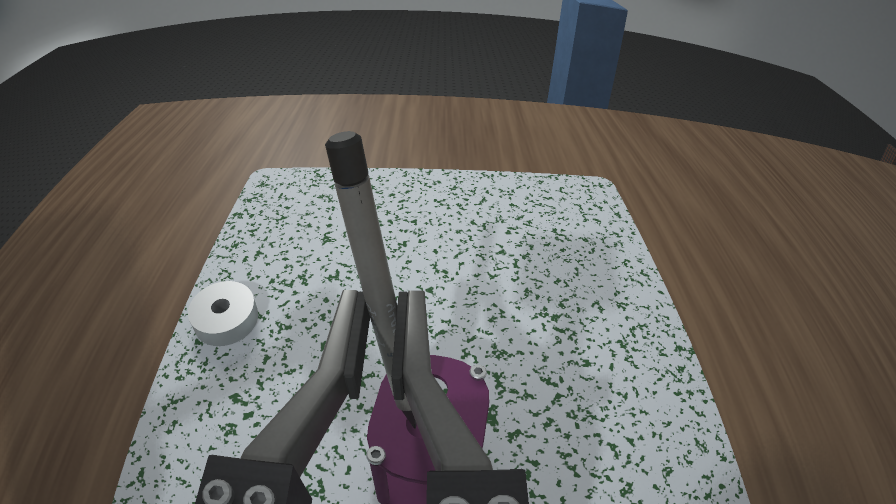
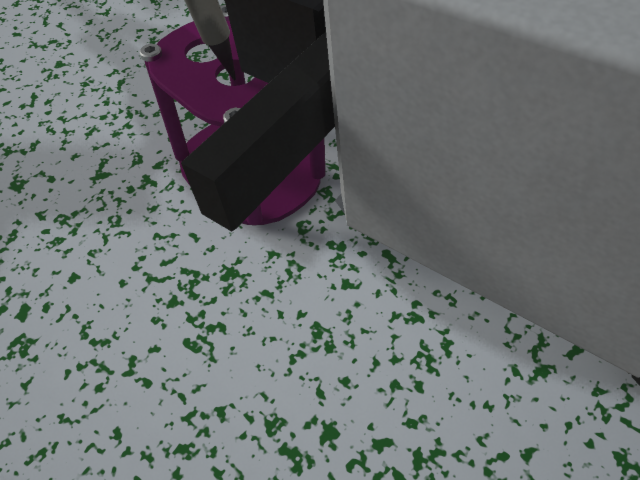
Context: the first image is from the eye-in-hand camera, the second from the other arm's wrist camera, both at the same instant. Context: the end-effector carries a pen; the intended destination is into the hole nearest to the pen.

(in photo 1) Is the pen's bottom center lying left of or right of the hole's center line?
left

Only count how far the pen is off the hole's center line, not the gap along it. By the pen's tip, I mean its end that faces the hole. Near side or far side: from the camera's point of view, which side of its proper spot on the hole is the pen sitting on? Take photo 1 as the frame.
Near side

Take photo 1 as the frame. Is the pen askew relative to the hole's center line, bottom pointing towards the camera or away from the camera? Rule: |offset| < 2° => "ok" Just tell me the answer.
towards

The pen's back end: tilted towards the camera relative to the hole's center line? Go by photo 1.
no

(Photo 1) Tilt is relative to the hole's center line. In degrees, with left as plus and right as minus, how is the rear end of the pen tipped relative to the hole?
+9°

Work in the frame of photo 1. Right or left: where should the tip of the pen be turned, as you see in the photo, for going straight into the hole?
left
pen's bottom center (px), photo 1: [415, 427]
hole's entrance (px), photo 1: [423, 423]
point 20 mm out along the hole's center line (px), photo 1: [424, 391]
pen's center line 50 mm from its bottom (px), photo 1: [385, 318]
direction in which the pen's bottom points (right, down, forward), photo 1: [0.11, 0.81, 0.58]
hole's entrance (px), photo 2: [235, 72]
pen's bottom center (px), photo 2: [234, 79]
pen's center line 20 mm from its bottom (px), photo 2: [208, 18]
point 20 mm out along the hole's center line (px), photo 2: [224, 6]
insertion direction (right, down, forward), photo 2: [0.03, 0.60, 0.80]
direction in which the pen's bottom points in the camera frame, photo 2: [0.20, 0.53, 0.82]
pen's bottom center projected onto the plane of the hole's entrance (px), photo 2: [234, 79]
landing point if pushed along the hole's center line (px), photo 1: [415, 428]
